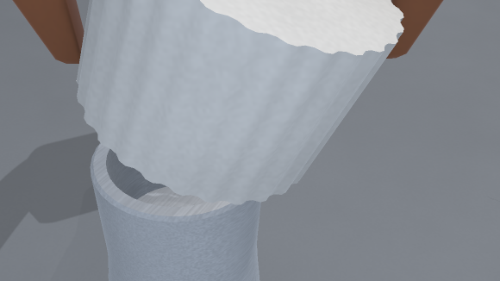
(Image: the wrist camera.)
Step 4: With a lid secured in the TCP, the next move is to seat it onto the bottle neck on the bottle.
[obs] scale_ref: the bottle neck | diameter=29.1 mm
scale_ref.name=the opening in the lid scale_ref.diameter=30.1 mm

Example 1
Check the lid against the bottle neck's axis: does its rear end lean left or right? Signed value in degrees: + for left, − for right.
-18
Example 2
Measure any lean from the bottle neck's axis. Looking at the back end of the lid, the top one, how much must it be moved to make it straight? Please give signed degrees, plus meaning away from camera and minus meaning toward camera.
+7°
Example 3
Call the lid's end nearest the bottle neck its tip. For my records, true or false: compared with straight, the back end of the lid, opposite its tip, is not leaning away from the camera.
True
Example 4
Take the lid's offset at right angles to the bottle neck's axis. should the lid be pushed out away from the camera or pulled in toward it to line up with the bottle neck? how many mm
pushed out away from the camera, 4 mm
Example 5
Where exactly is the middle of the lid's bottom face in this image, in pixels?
[201, 108]
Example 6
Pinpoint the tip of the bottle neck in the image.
[178, 157]
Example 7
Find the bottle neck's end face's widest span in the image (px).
168
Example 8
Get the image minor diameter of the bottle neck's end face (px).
105
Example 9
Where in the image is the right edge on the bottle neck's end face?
[261, 155]
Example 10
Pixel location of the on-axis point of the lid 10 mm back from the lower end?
[225, 50]
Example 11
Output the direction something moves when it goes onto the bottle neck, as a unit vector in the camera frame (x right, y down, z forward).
[-0.03, 0.69, 0.72]
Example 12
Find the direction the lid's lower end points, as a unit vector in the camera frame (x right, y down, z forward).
[-0.35, 0.58, 0.74]
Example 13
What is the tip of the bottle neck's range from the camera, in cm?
8.4 cm
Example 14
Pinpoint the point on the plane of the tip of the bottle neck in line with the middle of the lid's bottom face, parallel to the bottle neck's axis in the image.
[202, 171]
